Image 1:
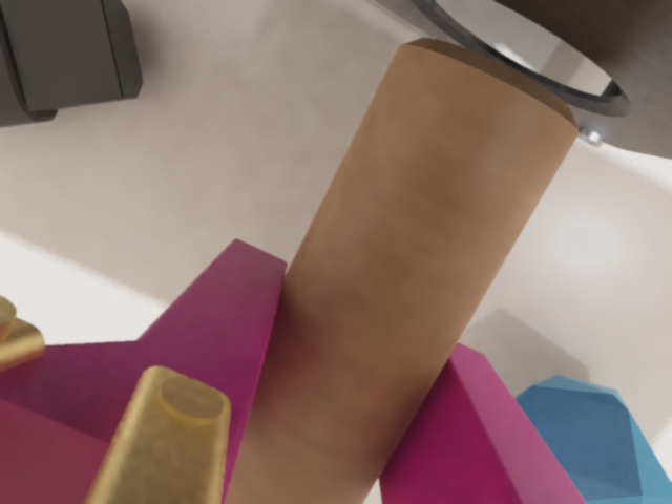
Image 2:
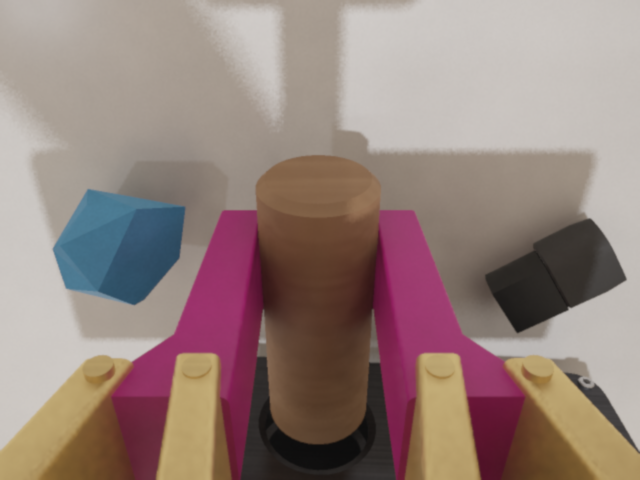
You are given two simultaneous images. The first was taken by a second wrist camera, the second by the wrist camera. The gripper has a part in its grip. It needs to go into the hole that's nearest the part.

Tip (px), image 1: [493, 78]
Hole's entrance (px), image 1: [512, 51]
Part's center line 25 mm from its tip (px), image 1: [407, 236]
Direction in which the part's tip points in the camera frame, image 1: [0.44, -0.87, -0.21]
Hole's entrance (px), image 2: [317, 422]
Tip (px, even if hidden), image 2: [318, 407]
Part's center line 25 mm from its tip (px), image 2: [318, 344]
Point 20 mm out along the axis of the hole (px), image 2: [322, 372]
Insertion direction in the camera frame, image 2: [-0.07, 0.86, 0.51]
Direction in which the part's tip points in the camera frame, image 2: [0.00, 0.85, 0.53]
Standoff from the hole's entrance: 4 mm
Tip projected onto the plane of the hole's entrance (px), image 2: [317, 416]
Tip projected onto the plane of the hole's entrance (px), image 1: [509, 52]
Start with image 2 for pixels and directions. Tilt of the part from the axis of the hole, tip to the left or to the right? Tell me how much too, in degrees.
Right, 4°
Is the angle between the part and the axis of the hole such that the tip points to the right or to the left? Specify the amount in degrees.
Right, 4°
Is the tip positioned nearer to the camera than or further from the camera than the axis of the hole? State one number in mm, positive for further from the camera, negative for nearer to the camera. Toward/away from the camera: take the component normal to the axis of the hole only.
2
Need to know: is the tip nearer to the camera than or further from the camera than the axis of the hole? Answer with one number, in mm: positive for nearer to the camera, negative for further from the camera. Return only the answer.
-2
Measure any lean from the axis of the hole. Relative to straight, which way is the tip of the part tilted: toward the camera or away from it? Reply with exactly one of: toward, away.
away
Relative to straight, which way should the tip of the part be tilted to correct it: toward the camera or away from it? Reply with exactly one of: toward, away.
toward
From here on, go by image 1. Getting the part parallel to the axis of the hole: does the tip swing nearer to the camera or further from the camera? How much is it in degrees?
0°
